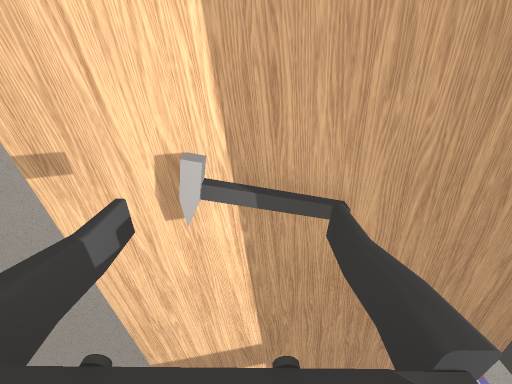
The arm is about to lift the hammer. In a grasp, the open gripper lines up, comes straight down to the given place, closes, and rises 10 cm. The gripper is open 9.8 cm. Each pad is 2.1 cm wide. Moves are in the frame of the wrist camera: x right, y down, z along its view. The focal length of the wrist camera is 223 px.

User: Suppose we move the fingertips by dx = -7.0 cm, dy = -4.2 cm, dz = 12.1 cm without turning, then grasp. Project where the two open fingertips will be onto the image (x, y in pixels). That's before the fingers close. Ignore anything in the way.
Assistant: [128, 162] and [223, 165]

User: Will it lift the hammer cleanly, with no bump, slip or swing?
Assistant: Yes

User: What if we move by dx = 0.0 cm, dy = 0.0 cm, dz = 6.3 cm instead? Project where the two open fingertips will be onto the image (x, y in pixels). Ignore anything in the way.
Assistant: [176, 207] and [302, 210]

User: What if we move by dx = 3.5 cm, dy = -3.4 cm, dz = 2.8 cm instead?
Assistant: [213, 157] and [370, 161]

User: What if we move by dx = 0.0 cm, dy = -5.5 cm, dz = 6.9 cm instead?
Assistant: [179, 138] and [301, 142]

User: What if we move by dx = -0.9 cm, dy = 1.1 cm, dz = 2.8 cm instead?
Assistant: [141, 230] and [300, 233]

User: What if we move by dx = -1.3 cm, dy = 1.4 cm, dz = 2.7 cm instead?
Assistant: [134, 234] and [294, 238]

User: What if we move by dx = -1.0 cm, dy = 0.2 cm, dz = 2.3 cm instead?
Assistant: [134, 216] and [299, 220]

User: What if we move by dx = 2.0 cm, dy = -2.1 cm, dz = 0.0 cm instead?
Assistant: [172, 174] and [370, 179]

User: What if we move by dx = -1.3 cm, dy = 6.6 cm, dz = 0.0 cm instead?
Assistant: [104, 351] and [303, 353]
